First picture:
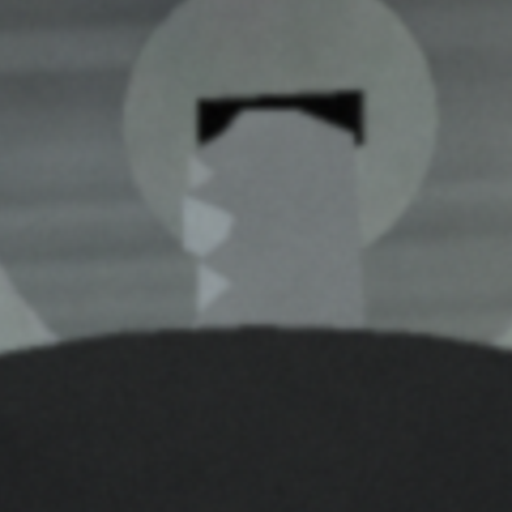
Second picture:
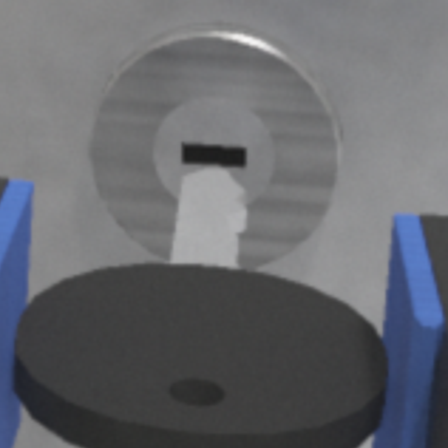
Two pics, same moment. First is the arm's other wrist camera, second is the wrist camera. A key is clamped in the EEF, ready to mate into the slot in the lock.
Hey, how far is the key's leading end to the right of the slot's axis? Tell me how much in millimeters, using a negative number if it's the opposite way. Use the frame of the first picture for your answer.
-0.6
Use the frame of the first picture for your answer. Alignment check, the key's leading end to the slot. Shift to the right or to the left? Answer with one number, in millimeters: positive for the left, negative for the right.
-0.6
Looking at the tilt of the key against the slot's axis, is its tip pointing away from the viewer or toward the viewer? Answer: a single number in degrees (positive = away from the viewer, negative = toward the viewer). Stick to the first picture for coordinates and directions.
-1
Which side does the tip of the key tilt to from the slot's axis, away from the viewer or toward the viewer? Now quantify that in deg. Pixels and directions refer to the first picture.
1° toward
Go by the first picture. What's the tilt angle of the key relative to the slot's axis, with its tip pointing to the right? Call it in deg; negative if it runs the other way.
5
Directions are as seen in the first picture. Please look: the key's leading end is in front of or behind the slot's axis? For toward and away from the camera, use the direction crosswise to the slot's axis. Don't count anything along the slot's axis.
In front
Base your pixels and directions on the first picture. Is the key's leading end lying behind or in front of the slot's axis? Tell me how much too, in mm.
0.8 mm in front
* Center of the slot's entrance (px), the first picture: (280, 121)
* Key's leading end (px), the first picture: (268, 136)
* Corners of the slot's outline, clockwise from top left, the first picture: (195, 98), (363, 88), (365, 145), (197, 155)
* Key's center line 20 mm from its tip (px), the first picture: (268, 317)
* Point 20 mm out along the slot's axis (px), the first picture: (323, 271)
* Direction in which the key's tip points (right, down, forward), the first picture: [-0.02, -0.41, 0.91]
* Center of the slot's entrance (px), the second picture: (213, 155)
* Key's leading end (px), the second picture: (216, 178)
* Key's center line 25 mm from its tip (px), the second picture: (206, 282)
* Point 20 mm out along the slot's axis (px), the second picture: (189, 237)
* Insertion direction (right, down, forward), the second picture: [0.14, -0.19, 0.97]
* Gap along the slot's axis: 4.4 mm
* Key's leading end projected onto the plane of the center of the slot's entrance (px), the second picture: (220, 162)
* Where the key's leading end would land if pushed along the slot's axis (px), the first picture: (260, 106)
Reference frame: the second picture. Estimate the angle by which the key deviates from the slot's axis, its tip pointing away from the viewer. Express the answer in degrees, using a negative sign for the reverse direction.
3
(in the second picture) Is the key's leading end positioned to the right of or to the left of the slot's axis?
Right
